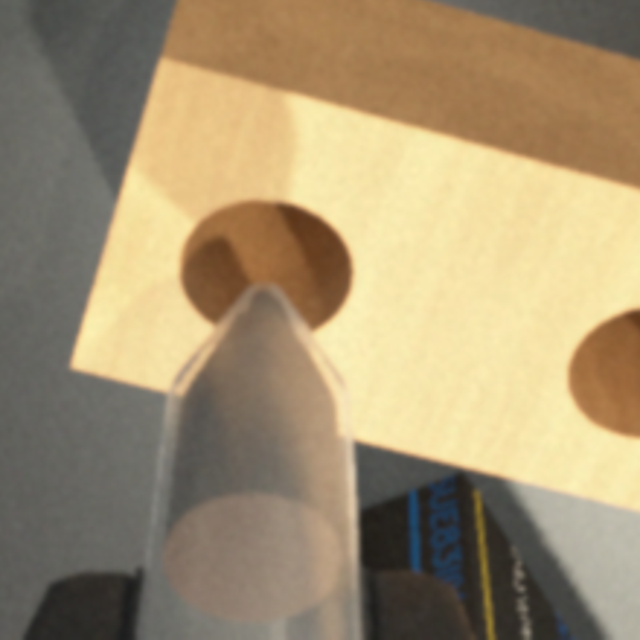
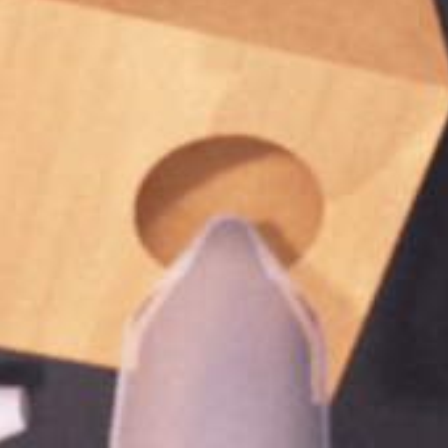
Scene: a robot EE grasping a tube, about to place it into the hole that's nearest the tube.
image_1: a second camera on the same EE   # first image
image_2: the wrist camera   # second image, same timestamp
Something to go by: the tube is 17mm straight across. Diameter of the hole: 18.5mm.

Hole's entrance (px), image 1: [266, 272]
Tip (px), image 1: [263, 299]
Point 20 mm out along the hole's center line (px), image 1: [251, 411]
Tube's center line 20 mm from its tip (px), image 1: [257, 446]
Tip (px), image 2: [229, 228]
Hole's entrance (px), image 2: [228, 212]
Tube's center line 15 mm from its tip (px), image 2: [224, 346]
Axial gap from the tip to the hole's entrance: 0.0033 m
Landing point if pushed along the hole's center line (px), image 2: [229, 205]
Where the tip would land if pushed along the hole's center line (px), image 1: [265, 278]
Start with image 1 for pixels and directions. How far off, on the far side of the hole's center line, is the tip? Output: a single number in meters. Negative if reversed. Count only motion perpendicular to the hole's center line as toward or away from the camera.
+0.0008
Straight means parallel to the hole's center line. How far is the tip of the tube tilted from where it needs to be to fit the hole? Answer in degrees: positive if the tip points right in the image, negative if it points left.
-2.4°
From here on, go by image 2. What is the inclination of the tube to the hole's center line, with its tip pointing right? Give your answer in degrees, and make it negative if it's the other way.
+2.4
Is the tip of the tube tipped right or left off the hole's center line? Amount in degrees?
2.4° right
